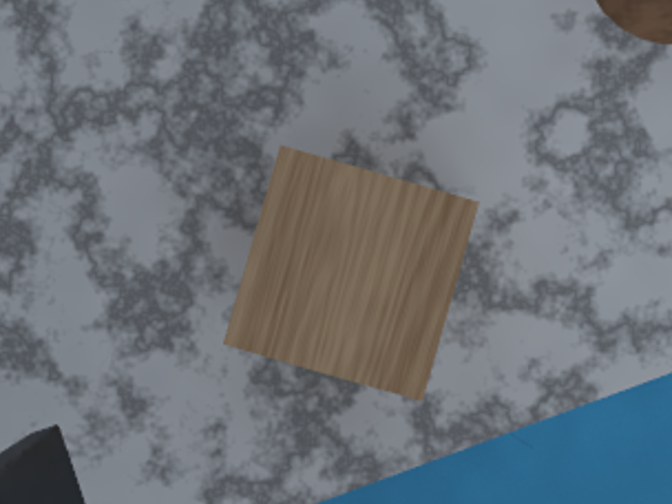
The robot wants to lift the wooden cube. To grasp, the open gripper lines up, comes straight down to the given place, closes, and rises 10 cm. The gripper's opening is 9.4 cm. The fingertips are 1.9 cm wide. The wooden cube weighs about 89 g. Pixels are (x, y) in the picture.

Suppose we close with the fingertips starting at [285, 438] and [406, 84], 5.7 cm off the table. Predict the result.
The fingers miss it, and close on air.
